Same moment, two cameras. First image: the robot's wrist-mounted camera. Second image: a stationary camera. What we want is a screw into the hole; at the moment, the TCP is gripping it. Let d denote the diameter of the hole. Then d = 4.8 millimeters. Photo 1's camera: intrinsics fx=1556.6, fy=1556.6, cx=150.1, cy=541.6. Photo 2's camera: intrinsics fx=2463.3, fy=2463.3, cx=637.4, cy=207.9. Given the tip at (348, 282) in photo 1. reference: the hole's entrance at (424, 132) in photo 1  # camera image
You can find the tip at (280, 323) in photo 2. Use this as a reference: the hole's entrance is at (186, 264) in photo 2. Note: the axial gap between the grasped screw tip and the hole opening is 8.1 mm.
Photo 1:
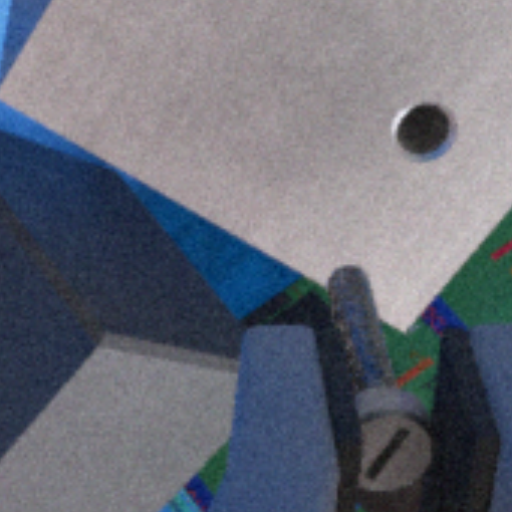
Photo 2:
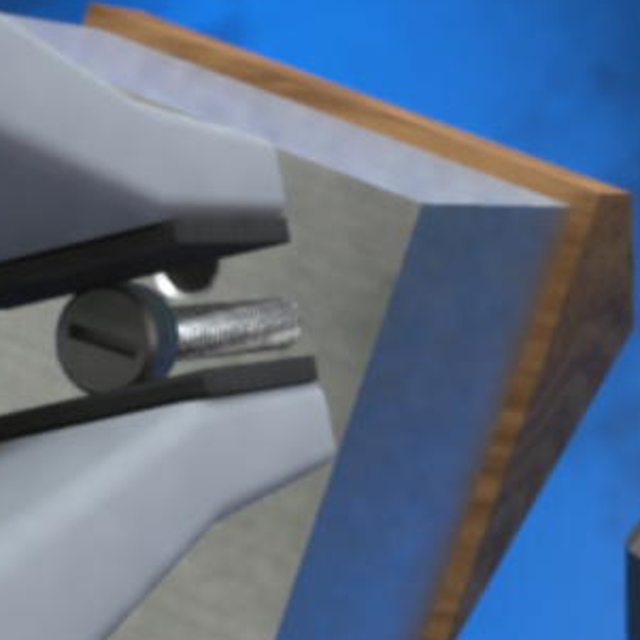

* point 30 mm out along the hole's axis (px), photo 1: (481, 306)
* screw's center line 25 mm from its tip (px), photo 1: (383, 440)
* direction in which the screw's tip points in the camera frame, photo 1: [-0.01, -0.62, 0.79]
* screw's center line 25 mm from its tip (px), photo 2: (116, 339)
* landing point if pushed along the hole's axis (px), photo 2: (322, 319)
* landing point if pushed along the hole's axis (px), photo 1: (339, 238)

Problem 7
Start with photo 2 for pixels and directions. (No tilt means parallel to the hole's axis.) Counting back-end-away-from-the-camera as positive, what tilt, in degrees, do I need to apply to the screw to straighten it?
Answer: -2 degrees

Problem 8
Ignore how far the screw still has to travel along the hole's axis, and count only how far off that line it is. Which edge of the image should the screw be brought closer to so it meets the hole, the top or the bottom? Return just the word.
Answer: top

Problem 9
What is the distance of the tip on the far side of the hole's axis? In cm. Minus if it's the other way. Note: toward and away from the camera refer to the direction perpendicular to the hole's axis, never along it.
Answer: -1.15

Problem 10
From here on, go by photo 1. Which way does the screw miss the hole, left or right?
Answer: left
